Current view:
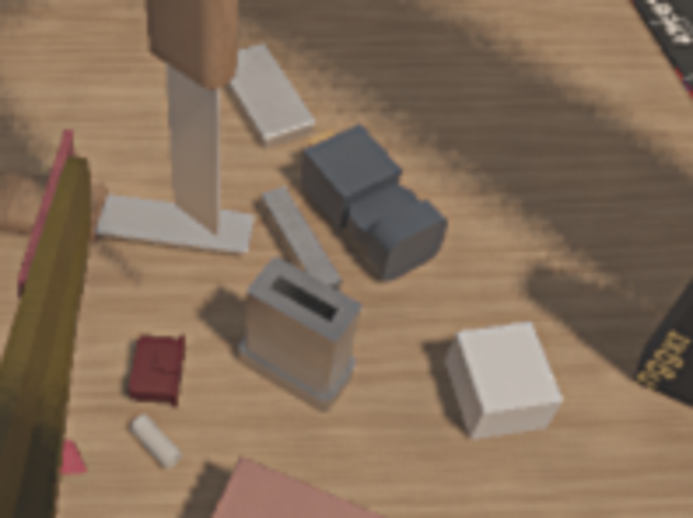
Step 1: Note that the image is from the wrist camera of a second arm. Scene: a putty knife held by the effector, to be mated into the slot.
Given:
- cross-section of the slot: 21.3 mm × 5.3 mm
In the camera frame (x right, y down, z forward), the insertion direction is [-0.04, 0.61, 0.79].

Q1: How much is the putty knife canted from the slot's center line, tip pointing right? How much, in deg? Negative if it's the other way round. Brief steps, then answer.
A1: Tip at (196, 220)
50 mm back along its center line: (193, 85)
If it were straight, that would be at (190, 95)
The difference has a component of 1.0 px right
At about 4.09 px/mm, that's 1.0 / 4.09 = 0.2 mm
Its top leans asin(0.2 / 50) = 0° that way
=> 0

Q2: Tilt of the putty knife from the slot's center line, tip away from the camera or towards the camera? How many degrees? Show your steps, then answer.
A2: If it were straight, the putty knife would be seen about 37° from end-on
It's seen about 42° from end-on
Its top leans 42 - 37 = 5° away from the camera, so its tip points towards the camera
=> 5° towards

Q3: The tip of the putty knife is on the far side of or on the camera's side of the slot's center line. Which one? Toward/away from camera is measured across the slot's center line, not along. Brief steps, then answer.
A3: Tip at (196, 220), slot at (304, 297)
Gap along the axis ≈ 23.8 mm
Pushed straight in, it lands at (198, 267)
Its miss has a component of 26.9 px away from the camera
Scale that way ≈ 2.75 px/mm
Offset = 26.9 / 2.75 = 9.8 mm
=> far side

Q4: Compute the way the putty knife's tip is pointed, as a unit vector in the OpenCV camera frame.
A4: [-0.04, 0.67, 0.74]

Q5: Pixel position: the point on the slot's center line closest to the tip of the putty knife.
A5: (309, 252)
